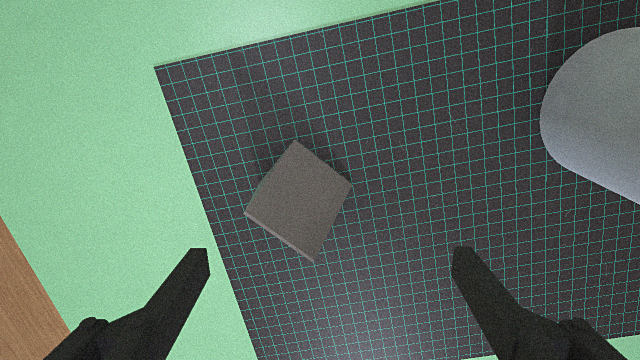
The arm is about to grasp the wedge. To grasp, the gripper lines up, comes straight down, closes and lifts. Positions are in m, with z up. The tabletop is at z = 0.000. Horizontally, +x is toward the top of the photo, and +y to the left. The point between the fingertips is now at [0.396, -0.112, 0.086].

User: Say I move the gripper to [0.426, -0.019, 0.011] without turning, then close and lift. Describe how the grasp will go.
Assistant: The fingers miss it, and close on air.

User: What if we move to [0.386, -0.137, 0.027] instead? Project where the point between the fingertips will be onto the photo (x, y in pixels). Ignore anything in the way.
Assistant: [371, 221]

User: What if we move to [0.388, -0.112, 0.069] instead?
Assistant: [329, 256]

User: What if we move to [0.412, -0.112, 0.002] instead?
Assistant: [329, 167]

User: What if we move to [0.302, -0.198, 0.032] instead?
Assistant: [456, 338]
